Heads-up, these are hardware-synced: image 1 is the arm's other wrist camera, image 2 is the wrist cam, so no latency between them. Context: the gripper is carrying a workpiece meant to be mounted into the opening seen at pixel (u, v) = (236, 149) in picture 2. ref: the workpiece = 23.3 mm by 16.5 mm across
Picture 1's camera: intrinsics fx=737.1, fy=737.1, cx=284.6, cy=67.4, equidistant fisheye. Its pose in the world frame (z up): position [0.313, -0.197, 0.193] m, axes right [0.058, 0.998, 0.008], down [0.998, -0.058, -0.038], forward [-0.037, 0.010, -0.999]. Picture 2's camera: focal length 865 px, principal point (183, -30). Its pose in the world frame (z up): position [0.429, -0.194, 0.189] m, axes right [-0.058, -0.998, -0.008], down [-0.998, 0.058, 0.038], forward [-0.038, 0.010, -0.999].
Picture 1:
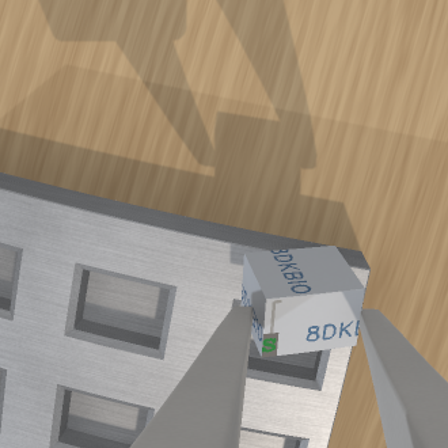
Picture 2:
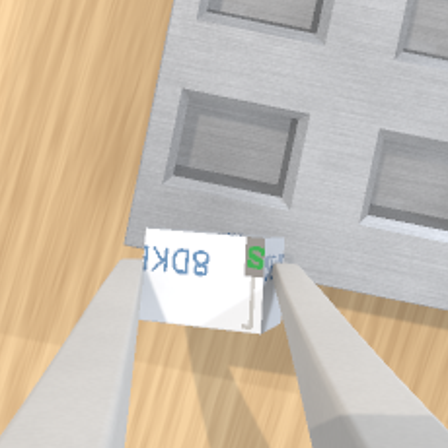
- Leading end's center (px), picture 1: (287, 277)
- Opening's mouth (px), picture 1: (277, 346)
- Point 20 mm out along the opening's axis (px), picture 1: (277, 372)
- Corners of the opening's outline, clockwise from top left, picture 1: (239, 306), (329, 323), (315, 383), (226, 367)
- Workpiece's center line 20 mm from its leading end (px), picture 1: (312, 322)
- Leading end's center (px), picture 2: (227, 274)
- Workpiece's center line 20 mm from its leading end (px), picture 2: (201, 279)
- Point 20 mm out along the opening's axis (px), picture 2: (241, 174)
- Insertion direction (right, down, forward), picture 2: [0.01, -0.04, 1.00]
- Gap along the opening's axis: 12.8 mm
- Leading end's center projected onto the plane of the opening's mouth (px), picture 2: (224, 251)
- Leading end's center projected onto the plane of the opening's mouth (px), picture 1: (287, 265)
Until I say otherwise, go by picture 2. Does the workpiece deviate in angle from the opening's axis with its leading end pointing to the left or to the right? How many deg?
Right, 13 degrees
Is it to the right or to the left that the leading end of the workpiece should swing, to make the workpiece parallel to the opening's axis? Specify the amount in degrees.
Left, 13 degrees
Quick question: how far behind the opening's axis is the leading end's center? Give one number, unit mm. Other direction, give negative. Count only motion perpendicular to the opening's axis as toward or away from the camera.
22.3
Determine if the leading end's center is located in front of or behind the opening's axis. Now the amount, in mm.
Behind, 22.3 mm
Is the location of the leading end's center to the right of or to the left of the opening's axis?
Left
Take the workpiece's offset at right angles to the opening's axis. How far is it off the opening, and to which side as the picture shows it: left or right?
6.0 mm to the left
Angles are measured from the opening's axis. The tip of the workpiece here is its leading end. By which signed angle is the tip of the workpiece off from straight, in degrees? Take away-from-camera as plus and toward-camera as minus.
+21°
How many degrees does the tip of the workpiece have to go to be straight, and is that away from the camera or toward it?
21°, toward the camera
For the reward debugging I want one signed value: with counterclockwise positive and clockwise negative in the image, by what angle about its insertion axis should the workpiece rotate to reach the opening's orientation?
-10°
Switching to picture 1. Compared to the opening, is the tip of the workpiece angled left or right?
Left.
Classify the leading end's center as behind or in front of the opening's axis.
In front
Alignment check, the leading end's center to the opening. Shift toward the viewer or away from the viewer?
Away
